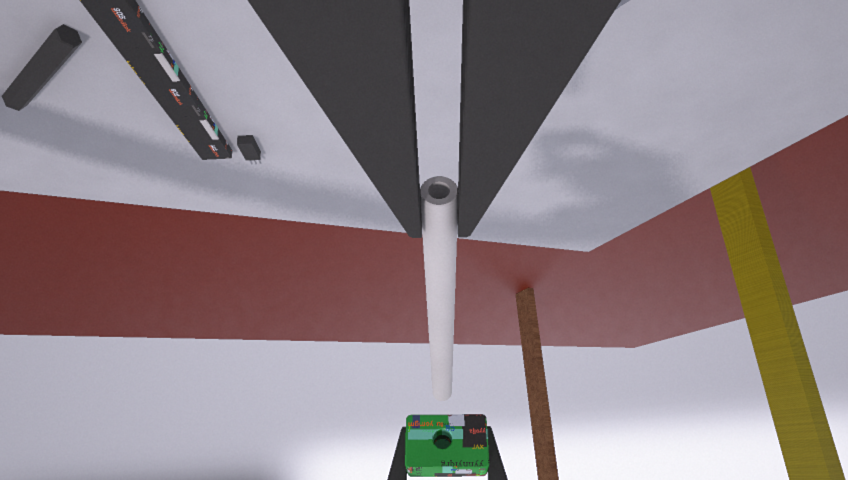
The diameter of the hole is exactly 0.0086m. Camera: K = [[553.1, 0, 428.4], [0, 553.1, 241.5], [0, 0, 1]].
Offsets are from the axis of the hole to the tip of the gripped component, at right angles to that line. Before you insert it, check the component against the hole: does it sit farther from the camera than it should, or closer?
Farther
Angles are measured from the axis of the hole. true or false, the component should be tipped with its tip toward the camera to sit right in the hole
true
